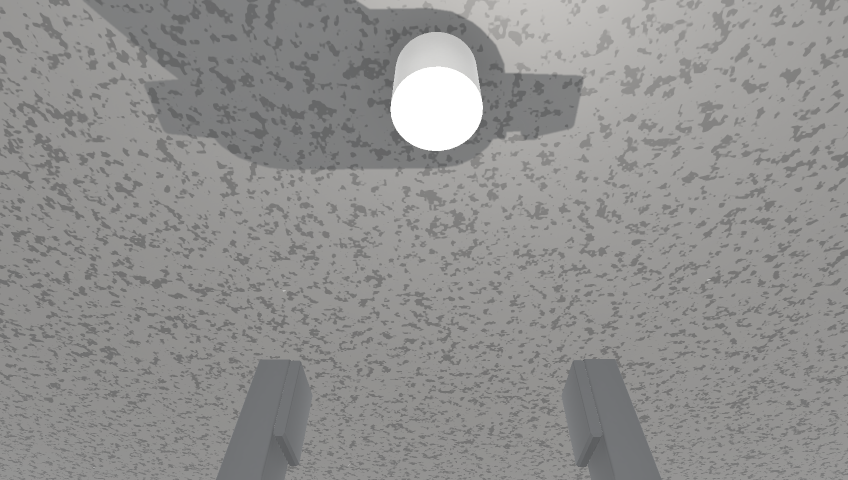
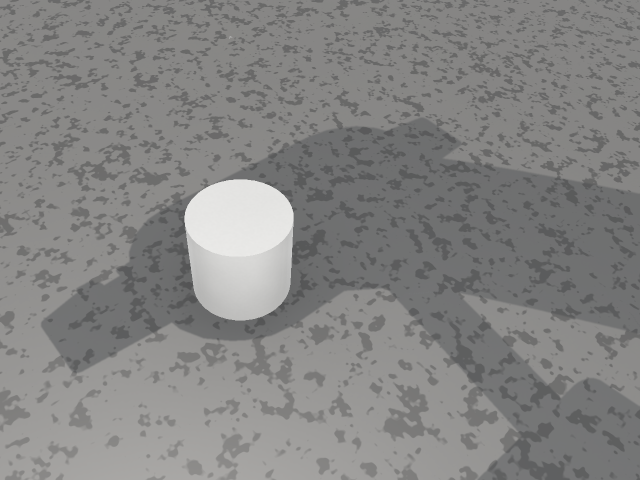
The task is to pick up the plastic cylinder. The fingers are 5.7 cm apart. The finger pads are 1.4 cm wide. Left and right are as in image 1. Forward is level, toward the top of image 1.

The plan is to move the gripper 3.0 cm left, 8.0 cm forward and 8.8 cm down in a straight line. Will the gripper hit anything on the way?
No
